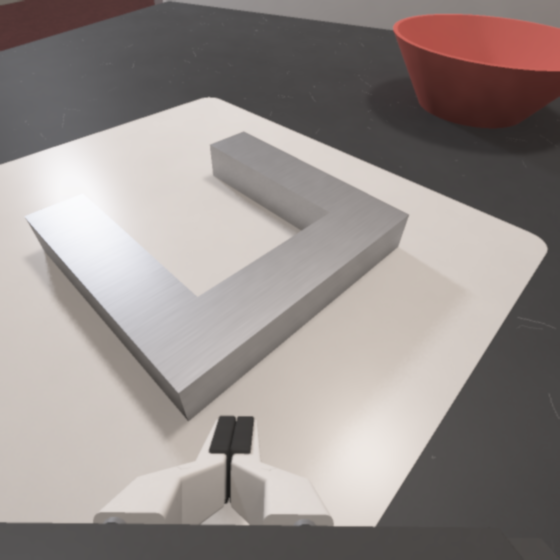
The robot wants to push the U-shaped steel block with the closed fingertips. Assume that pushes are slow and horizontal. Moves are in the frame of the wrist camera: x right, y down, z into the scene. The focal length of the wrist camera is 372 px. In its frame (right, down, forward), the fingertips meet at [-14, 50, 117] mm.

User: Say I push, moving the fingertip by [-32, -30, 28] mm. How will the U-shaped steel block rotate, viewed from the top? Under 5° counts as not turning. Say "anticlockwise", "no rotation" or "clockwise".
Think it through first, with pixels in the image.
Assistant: The push goes from [236, 439] to [163, 331].
In the image, it goes mostly up.
The center of mass is at [239, 243].
The push's line passes left of the center of mass.
Pushing up, left of the center of mass, turns it clockwise.
Answer: clockwise

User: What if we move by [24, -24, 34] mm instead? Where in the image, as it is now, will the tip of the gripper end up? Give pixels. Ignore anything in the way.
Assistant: [304, 344]

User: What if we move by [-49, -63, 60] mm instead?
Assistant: [148, 253]

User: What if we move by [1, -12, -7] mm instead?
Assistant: [237, 409]

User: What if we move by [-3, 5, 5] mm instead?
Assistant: [230, 446]

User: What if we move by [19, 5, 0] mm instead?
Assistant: [295, 453]
